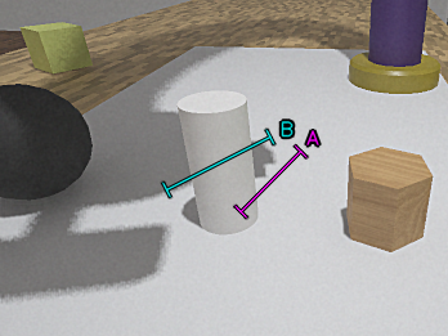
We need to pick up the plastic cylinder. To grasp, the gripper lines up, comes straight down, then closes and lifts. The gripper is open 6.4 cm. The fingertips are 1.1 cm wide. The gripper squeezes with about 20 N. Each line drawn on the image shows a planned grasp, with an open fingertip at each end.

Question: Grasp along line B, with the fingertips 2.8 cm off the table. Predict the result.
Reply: It's held firmly, and lifts cleanly.
